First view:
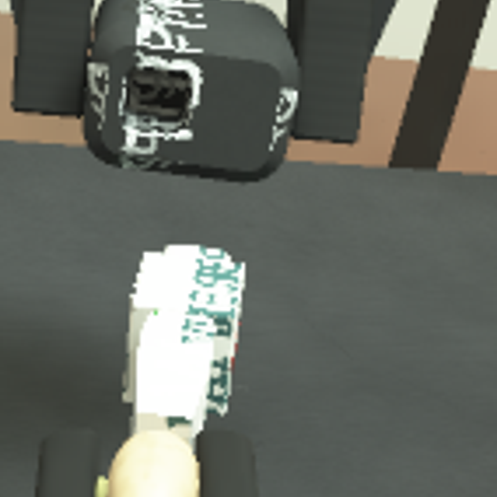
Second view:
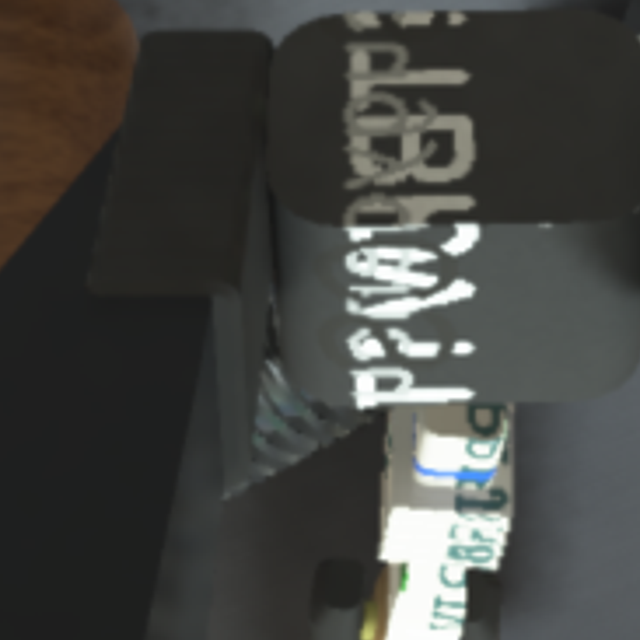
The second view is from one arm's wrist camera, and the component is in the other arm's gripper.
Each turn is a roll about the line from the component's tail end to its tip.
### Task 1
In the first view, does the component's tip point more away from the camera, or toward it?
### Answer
Away
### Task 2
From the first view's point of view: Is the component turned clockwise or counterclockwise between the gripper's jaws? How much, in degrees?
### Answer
4.8° clockwise
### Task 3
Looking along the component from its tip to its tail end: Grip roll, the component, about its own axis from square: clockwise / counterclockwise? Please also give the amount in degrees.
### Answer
4.8° counterclockwise
